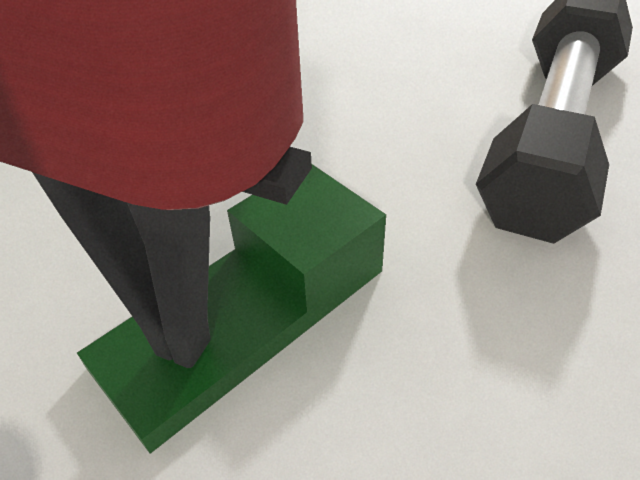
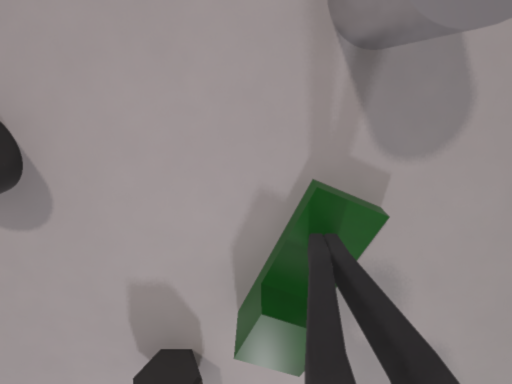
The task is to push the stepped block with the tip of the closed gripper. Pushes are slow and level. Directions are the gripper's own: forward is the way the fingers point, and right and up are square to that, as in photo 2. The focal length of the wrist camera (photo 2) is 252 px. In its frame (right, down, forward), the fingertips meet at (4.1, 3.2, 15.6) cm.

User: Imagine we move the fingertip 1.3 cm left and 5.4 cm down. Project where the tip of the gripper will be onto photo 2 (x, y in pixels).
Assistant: (295, 306)

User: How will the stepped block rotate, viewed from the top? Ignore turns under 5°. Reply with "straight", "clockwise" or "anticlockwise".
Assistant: straight
